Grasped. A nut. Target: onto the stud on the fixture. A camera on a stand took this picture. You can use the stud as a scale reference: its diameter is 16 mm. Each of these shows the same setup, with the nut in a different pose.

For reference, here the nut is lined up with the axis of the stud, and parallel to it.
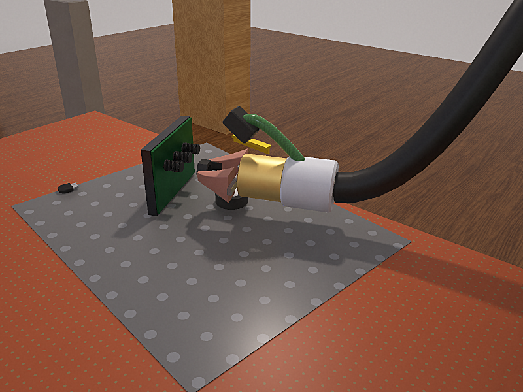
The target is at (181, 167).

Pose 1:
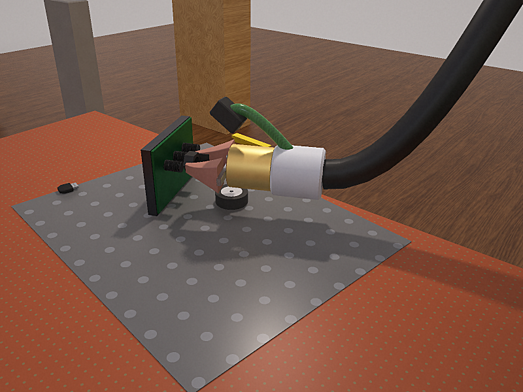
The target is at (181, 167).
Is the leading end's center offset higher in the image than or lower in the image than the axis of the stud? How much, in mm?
Higher, 9.0 mm
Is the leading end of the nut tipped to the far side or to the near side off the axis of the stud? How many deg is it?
Far side, 3°

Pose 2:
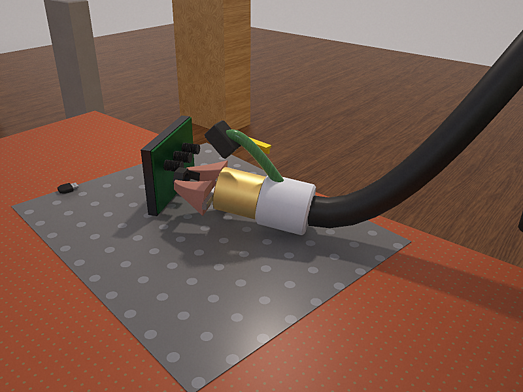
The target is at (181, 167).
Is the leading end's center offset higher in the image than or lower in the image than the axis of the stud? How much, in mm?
Lower, 15.5 mm
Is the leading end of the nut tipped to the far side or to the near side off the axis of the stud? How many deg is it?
Far side, 1°

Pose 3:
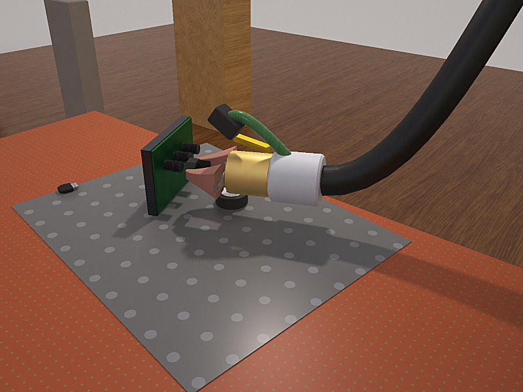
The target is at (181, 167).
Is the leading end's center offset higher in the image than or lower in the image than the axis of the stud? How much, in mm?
Higher, 0.2 mm
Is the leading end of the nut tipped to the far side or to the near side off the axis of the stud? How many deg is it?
0°

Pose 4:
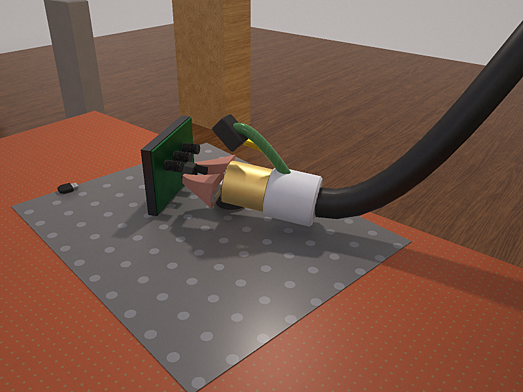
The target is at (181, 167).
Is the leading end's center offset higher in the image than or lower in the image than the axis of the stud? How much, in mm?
Lower, 5.8 mm
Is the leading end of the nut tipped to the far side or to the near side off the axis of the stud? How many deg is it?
Near side, 2°
